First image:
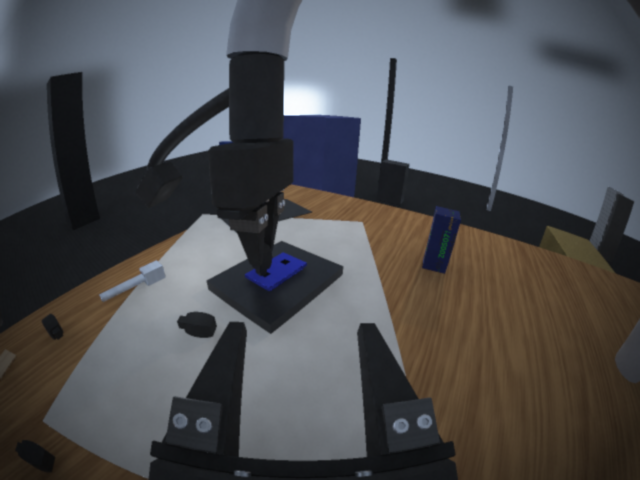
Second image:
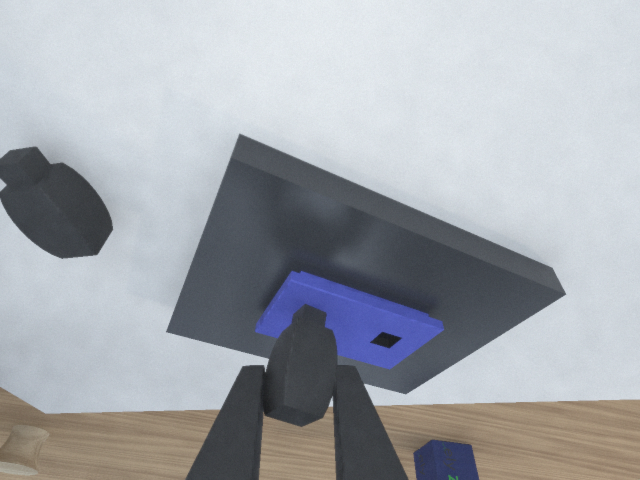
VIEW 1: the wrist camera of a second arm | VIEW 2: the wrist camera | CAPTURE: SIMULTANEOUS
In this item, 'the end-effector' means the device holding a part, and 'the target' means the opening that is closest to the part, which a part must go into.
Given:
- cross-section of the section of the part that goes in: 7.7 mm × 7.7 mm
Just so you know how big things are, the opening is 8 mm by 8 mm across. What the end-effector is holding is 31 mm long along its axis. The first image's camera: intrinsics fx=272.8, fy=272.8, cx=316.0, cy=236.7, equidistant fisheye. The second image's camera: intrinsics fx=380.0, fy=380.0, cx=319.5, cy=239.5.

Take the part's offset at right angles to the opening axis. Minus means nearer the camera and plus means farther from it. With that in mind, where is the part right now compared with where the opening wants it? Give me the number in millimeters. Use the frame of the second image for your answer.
-3.5 mm

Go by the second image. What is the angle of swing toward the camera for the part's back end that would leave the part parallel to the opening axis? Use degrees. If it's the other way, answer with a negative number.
+3

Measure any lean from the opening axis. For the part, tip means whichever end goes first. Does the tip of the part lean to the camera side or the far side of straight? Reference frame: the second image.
It leans to the camera side, by 3°.

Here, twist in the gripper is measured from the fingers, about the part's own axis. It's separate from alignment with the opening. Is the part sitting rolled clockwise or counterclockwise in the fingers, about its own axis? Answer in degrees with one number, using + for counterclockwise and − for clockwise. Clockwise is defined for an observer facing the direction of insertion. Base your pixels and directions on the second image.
-27

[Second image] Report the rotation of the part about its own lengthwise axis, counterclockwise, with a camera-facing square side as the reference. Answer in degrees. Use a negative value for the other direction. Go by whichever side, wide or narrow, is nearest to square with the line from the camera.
-24

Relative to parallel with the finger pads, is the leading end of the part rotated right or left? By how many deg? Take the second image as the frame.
right, 8°

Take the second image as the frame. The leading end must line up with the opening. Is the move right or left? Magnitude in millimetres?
right, 0.3 mm

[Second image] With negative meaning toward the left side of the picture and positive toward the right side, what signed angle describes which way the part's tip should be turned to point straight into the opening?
-5°
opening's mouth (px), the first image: [264, 274]
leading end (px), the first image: [261, 272]
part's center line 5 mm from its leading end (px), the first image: [261, 268]
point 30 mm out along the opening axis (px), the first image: [263, 245]
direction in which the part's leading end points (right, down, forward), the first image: [-0.08, 0.84, 0.53]
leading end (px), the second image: [309, 312]
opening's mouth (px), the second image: [310, 317]
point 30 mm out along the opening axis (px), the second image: [304, 414]
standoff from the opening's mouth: 0.6 mm
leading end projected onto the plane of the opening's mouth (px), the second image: [309, 311]
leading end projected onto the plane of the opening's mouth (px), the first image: [261, 273]
